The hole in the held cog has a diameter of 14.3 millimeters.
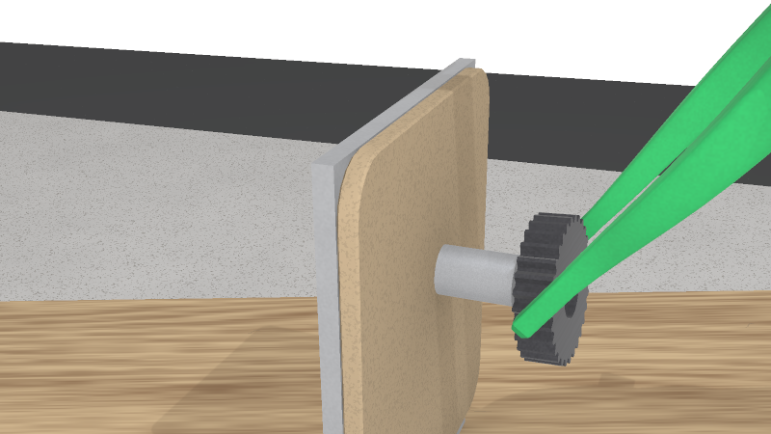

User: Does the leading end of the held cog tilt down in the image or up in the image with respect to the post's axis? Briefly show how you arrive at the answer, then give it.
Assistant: Leading end at (535, 286)
10 mm back along its center line: (574, 290)
If it were straight, that would be at (575, 292)
The difference has a component of 2.0 px up in the image
At about 4.01 px/mm, that's 2.0 / 4.01 = 0.5 mm
Its tail end leans asin(0.5 / 10) = 3° that way, so its leading end points down in the image
So: down

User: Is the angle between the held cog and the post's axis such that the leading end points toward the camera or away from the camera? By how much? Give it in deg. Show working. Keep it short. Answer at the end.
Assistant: If it were straight, the held cog would be seen about 80° from end-on
It's seen about 74° from end-on
Its tail end leans 80 - 74 = 6° toward the camera, so its leading end points away from the camera
So: 6 deg away

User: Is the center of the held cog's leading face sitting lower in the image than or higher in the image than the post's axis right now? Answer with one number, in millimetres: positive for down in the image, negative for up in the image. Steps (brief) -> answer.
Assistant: Leading end at (535, 286), post at (517, 280)
Gap along the axis ≈ 5.0 mm
Pushed straight on, it lands at (515, 283)
Its miss has a component of 2.7 px down in the image
Scale that way ≈ 3.89 px/mm
Offset = 2.7 / 3.89 = 0.7 mm
So: 0.7
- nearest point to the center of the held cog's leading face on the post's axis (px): (536, 283)
